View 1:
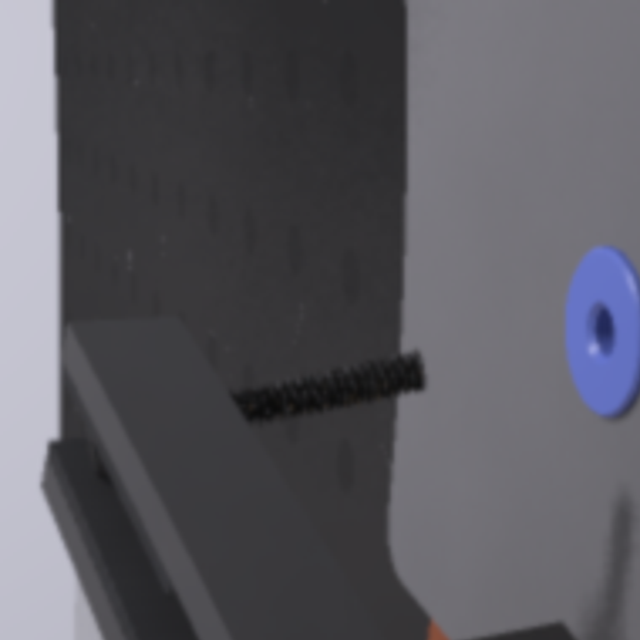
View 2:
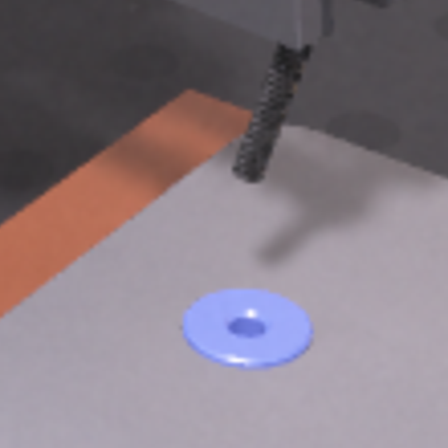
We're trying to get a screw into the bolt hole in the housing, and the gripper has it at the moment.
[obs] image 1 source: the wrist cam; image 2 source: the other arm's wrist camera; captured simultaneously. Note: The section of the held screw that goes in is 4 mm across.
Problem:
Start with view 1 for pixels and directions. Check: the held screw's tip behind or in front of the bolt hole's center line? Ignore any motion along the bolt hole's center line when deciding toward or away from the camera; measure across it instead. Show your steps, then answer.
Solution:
View 1: tip at (421, 370), bolt hole at (600, 333)
View 2: tip at (246, 175), bolt hole at (247, 323)
Let g be the gap along the axis, d the offset away from view 1's camera, and s the offset downward in view 1
s ≈ 1.5 mm
In view 1 it looks 16.4 mm out along the axis: 0.88 g + 0.47 d = 16.4
In view 2 it looks -2.1 mm across the axis (right is positive): 0.98 d + 0.19 s = -2.1
Solving: g = 19.9 mm, d = -2.4 mm
Answer: In front

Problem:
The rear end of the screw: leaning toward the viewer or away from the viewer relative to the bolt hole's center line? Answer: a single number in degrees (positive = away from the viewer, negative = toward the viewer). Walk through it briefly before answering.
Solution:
If it were straight, the screw would be seen about 69° from end-on
It's seen about 81° from end-on
Its rear end leans 81 - 69 = 12° away from the viewer, so its tip points toward the viewer
Answer: 12

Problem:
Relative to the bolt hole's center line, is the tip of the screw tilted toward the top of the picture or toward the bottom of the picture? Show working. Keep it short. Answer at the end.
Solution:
Tip at (421, 370)
30 mm back along its center line: (93, 436)
If it were straight, that would be at (93, 396)
The difference has a component of 41.2 px toward the bottom of the picture
At about 11.39 px/mm, that's 41.2 / 11.39 = 3.6 mm
Its rear end leans asin(3.6 / 30) = 7° that way, so its tip points toward the top of the picture
Answer: Up

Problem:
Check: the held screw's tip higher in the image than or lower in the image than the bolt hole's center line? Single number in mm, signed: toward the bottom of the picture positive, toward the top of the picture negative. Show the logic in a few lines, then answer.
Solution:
Tip at (421, 370), bolt hole at (600, 333)
Gap along the axis ≈ 19.9 mm
Pushed straight in, it lands at (613, 347)
Its miss has a component of 15.8 px toward the bottom of the picture
Scale that way ≈ 10.84 px/mm
Offset = 15.8 / 10.84 = 1.5 mm
Answer: 1.5

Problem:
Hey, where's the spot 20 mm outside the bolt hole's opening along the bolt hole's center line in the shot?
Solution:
(409, 354)

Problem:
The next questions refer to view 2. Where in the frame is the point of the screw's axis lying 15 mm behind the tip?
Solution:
(288, 63)

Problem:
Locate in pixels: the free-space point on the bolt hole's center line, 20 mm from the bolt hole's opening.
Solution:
(263, 184)

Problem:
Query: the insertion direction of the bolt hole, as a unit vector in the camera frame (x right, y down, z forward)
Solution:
[0.02, 0.75, 0.66]

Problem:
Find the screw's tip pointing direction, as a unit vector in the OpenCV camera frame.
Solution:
[-0.21, 0.75, 0.62]

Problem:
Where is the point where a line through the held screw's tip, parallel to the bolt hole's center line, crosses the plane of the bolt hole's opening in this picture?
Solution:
(231, 313)

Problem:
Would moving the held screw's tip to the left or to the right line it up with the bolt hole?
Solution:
Right

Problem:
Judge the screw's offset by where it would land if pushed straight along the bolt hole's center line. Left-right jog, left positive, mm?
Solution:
-2.1 mm
